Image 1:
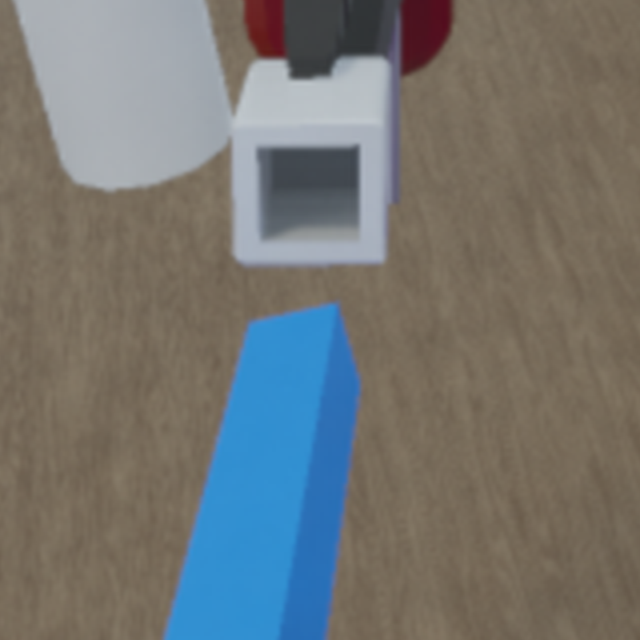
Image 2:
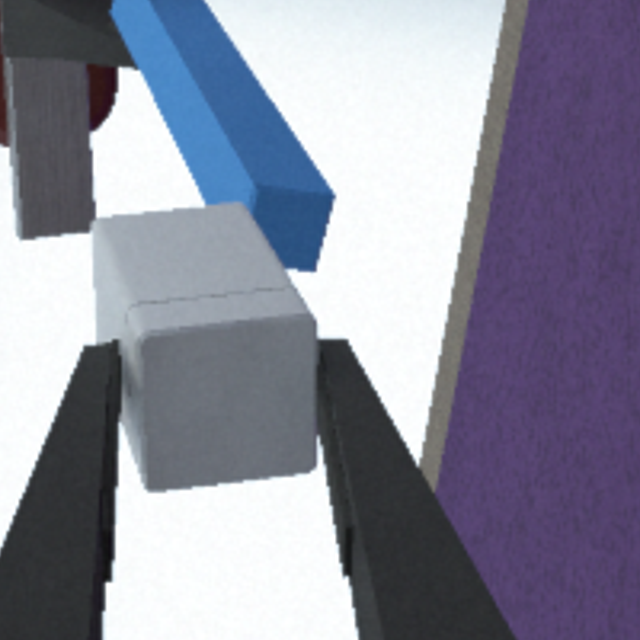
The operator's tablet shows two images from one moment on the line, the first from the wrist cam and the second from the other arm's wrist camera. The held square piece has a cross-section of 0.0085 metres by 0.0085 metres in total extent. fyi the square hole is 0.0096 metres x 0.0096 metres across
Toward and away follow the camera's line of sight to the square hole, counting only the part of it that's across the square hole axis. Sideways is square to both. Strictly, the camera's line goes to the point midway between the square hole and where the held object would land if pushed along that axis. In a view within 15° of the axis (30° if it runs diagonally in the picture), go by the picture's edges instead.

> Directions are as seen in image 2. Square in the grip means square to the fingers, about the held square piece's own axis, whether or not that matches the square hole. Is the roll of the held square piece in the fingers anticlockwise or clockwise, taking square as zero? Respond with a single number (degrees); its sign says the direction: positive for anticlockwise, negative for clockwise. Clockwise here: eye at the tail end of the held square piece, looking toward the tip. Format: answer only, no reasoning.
13.9
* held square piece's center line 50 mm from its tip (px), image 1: [253, 611]
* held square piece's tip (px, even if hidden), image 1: [305, 351]
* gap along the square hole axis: 8.0 mm
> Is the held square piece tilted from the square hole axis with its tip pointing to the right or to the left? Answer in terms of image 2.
left
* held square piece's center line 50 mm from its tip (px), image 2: [189, 64]
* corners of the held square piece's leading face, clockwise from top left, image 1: [256, 324], [334, 306], [354, 378], [277, 395]
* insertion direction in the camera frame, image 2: [0.15, 0.32, -0.93]
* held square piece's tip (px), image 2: [286, 231]
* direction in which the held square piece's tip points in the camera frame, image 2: [0.14, 0.34, -0.93]
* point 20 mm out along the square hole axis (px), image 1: [296, 263]
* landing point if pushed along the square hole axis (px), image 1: [309, 321]
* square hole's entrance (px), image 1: [308, 194]
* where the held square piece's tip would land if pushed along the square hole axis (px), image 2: [308, 264]
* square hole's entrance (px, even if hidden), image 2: [170, 280]
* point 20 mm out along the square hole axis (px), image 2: [132, 199]
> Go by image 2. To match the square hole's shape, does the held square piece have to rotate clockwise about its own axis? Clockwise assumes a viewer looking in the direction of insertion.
yes
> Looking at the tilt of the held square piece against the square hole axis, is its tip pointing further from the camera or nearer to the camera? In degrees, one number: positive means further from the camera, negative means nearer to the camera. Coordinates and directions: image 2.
0.8
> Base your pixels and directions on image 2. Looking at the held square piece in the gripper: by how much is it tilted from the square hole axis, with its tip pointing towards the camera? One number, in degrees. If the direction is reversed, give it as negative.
-0.8
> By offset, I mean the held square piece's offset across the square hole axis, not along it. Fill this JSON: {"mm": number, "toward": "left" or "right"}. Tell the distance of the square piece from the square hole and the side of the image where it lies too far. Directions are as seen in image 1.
{"mm": 2.0, "toward": "right"}
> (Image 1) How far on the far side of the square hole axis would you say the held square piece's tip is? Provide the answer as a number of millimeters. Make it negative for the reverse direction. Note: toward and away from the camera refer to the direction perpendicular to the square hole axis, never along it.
12.8
